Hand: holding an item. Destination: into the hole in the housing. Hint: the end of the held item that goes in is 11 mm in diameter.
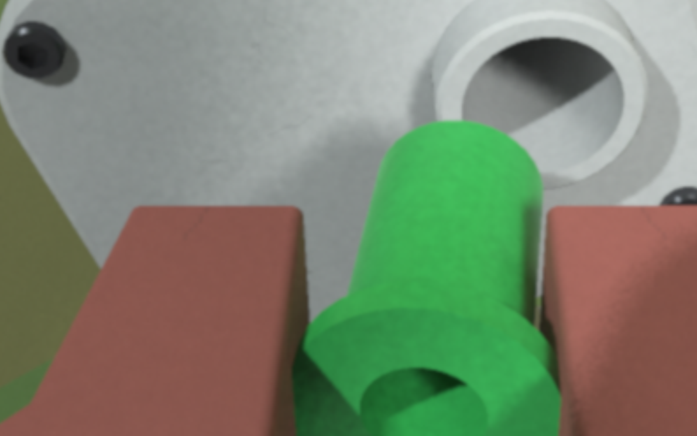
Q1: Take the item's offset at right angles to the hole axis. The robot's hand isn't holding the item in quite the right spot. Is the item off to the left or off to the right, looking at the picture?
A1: It's off to the left.

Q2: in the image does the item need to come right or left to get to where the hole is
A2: right

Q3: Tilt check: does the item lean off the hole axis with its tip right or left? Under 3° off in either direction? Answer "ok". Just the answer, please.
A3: Right

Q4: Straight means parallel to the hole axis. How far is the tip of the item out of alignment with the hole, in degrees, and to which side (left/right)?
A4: 9.9 degrees, right

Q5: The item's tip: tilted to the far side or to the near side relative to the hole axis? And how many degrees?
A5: 2.1° to the far side

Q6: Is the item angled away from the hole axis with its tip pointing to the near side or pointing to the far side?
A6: Far side
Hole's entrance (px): (543, 107)
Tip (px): (459, 190)
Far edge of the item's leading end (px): (473, 255)
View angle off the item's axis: 37.0°
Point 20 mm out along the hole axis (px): (589, 295)
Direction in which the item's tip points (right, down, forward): [0.12, -0.51, 0.85]
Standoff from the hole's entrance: 8.8 mm
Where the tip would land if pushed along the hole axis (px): (449, 115)
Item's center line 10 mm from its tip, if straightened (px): (473, 292)
